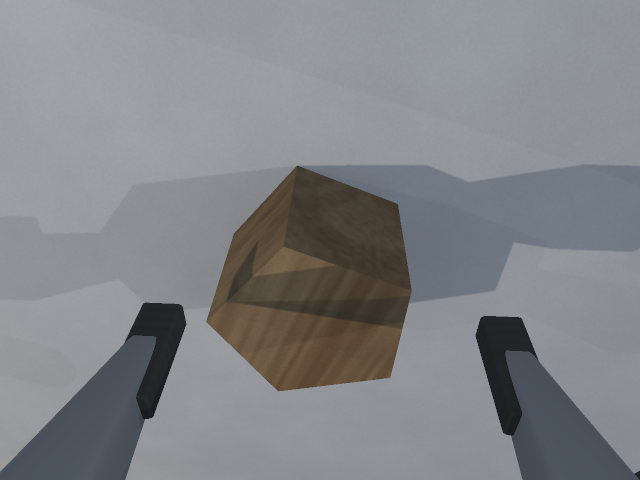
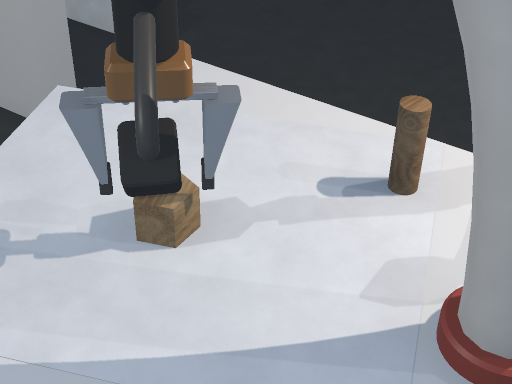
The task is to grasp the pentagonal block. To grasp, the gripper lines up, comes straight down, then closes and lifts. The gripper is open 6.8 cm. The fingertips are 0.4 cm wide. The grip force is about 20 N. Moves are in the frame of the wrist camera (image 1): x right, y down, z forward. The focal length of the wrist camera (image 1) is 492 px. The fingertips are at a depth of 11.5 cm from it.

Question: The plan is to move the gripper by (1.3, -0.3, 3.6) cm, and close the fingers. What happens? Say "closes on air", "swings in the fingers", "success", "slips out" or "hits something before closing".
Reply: hits something before closing

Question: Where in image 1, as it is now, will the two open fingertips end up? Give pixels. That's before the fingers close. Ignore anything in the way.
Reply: (258, 286) and (481, 295)

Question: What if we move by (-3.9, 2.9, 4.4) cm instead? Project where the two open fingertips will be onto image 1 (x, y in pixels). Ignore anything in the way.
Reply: (101, 383) and (310, 392)

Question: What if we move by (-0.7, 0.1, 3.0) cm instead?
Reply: (190, 302) and (421, 311)

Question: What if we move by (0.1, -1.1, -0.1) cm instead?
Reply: (185, 267) and (481, 278)

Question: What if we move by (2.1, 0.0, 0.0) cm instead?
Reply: (275, 314) and (568, 325)

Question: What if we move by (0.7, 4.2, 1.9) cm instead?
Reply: (230, 457) and (481, 469)

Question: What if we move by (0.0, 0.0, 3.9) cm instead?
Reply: (219, 295) and (437, 303)

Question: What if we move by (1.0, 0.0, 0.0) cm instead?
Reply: (227, 314) and (520, 325)
